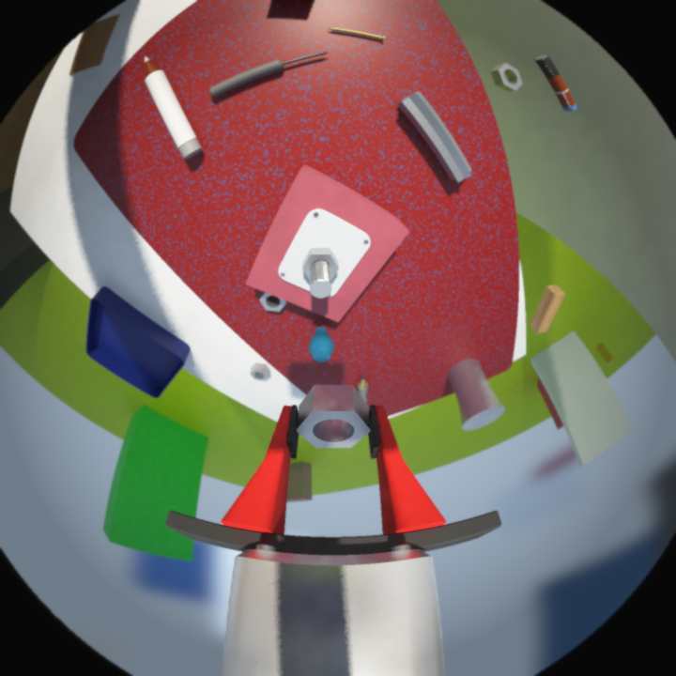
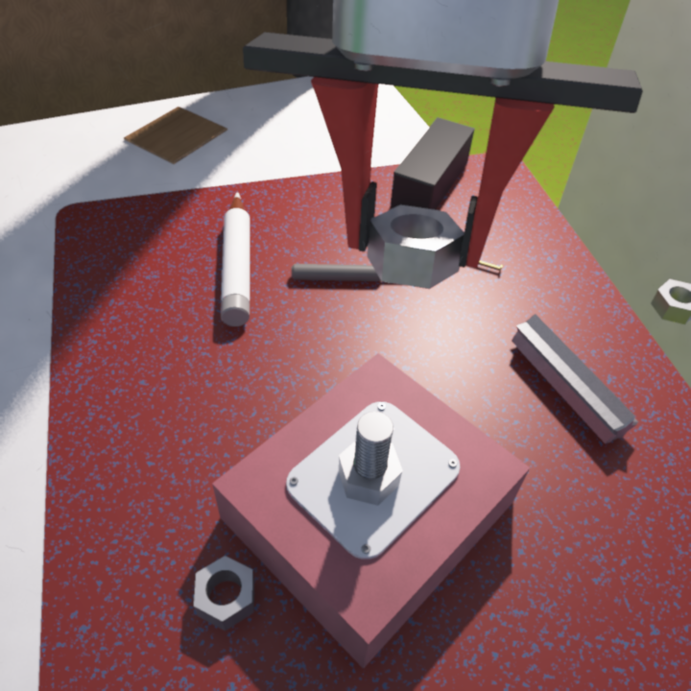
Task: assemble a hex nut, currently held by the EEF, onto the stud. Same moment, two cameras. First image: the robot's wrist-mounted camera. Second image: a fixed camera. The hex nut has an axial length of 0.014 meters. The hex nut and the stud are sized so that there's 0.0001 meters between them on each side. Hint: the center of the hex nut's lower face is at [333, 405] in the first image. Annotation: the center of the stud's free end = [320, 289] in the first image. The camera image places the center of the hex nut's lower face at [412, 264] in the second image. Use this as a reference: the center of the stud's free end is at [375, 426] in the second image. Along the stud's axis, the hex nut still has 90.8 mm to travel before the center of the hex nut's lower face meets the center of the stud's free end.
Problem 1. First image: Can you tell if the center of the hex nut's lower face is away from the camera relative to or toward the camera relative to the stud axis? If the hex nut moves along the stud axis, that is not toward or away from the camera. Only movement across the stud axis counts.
toward

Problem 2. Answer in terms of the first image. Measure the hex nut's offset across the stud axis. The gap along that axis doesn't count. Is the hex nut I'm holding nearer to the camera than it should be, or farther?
It's nearer than it should be.

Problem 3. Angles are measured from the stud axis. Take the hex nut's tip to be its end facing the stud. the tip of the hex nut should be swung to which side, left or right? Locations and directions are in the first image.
left

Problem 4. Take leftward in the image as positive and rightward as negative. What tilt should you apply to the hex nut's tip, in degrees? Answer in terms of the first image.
3°

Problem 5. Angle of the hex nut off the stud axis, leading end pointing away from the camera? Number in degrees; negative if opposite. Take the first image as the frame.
11
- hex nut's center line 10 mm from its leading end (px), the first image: [333, 424]
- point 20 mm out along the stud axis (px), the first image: [320, 307]
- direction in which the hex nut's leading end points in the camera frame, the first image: [0.00, -0.55, 0.84]
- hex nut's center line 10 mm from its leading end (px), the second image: [415, 236]
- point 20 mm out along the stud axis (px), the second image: [379, 398]
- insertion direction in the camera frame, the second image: [-0.04, 0.65, 0.76]
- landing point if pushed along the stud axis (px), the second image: [387, 424]
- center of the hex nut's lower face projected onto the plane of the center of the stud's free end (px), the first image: [327, 286]

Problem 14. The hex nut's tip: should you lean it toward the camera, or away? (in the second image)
away

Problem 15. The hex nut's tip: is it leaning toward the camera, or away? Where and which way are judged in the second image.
toward

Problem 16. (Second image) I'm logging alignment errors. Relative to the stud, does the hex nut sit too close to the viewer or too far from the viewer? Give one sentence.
It sits too far from the viewer.

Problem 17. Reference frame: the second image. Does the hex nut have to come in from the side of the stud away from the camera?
Yes
